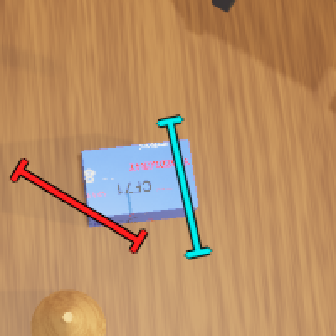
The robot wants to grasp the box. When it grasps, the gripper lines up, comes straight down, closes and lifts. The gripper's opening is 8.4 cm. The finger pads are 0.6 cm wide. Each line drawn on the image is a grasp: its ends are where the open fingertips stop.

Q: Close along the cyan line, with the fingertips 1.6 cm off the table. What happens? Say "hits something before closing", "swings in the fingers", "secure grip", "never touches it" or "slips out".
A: secure grip
